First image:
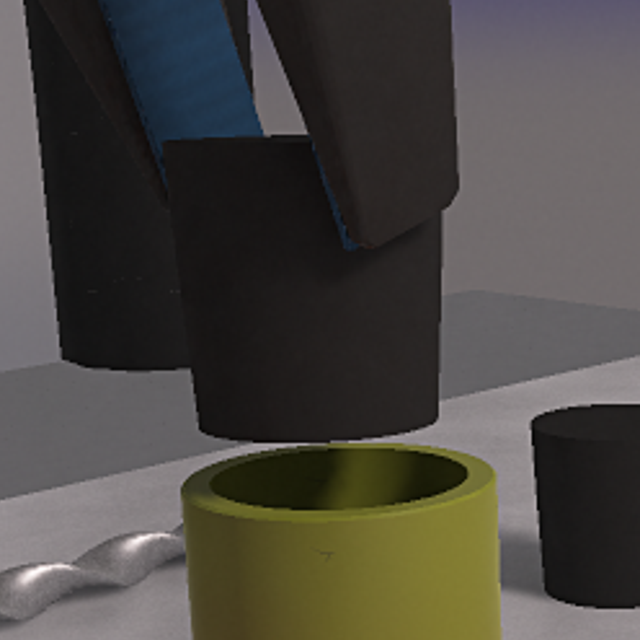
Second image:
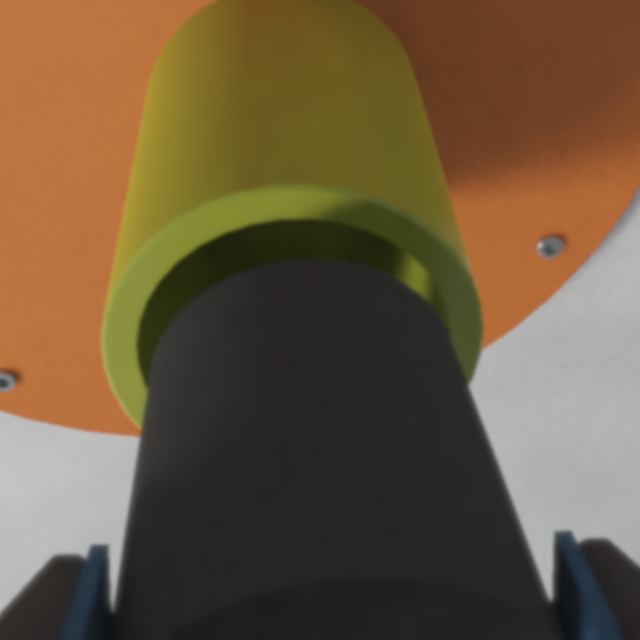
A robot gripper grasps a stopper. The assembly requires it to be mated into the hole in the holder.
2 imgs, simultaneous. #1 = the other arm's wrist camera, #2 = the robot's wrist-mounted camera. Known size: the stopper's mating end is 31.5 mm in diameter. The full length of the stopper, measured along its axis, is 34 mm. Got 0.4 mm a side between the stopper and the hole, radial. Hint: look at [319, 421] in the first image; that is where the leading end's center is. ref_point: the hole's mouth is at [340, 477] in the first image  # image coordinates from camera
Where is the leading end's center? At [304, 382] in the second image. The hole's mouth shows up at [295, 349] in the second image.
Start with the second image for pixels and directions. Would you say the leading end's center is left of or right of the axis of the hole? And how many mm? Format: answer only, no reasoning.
1 mm right
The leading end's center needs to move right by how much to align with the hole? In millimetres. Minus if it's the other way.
-1
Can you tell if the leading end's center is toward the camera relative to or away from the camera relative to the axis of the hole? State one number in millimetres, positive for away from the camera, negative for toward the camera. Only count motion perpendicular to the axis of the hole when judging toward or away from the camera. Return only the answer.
-2
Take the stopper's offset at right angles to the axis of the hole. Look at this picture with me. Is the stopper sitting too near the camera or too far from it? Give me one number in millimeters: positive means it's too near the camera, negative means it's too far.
+2 mm
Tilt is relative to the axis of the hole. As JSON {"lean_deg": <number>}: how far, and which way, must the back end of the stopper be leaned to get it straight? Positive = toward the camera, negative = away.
{"lean_deg": 2}
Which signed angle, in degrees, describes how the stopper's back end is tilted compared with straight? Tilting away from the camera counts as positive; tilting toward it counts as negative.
+2°
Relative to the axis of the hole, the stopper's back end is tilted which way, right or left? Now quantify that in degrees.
2° right
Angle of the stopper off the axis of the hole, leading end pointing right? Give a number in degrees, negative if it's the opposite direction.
-2
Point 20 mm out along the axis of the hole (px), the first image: [331, 317]
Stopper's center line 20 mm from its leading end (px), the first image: [310, 257]
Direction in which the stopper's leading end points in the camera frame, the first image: [0.02, 0.97, 0.25]
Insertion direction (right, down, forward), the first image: [0.01, 0.96, 0.29]
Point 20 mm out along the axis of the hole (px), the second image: [302, 504]
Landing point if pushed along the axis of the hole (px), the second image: [301, 332]
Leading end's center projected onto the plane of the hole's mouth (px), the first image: [322, 479]
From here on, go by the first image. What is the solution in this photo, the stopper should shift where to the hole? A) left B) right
B
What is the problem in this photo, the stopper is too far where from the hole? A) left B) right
A
